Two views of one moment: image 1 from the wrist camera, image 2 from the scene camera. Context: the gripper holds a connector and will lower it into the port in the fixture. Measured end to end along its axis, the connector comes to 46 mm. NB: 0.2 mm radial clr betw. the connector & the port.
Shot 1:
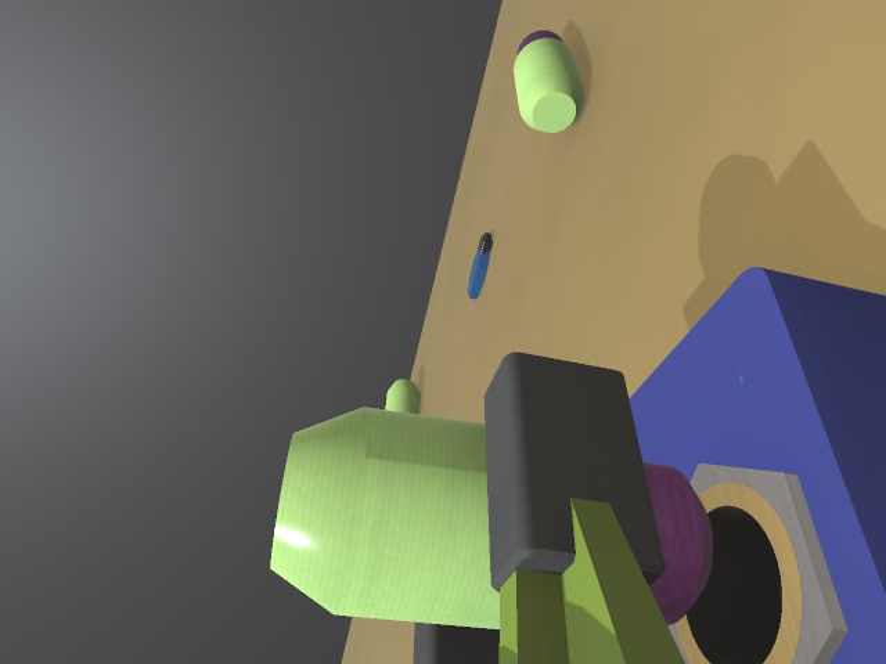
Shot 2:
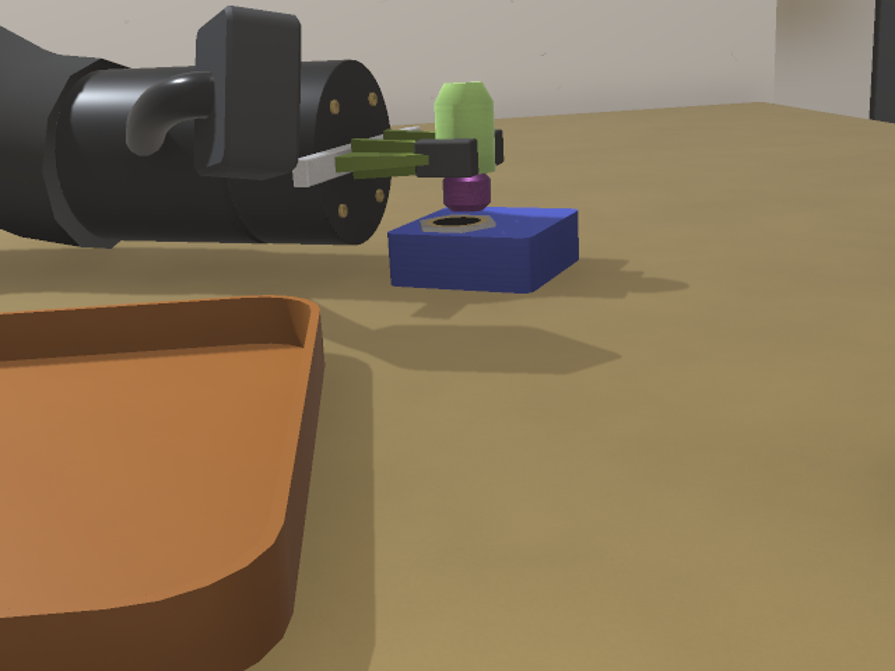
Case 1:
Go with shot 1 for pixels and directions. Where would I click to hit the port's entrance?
[727, 587]

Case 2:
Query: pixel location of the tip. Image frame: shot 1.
[683, 544]

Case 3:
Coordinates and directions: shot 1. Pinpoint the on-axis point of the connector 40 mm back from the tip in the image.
[338, 505]

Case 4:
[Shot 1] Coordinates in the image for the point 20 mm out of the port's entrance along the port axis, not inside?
[561, 566]

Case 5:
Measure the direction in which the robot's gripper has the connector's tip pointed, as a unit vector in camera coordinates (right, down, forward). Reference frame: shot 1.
[0.98, 0.15, 0.15]

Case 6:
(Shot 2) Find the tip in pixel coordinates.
[467, 209]

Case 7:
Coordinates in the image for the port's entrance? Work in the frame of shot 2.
[456, 221]

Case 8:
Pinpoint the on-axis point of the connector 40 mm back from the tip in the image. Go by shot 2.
[463, 99]

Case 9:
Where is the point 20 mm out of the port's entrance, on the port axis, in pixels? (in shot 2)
[454, 167]

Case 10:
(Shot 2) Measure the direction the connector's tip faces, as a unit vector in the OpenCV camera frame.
[0.04, 0.97, 0.24]

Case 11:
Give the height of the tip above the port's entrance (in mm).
4.4 mm

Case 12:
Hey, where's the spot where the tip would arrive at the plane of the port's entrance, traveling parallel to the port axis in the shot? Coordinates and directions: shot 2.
[468, 221]

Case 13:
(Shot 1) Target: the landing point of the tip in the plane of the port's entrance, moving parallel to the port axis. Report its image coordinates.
[716, 549]

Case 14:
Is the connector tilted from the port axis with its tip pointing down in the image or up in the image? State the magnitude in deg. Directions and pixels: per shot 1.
Up, 1.1 deg

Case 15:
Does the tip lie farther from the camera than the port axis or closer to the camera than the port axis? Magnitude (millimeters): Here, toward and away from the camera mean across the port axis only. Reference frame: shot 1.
Farther, 2.0 mm

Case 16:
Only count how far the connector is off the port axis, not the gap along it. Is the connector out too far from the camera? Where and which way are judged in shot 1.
Yes

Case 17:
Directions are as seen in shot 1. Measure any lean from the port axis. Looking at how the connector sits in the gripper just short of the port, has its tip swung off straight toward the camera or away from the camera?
Its tip has swung 2.2° toward the camera.

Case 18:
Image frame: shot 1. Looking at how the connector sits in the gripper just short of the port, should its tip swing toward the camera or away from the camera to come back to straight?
Its tip should swing 2.2° away from the camera.
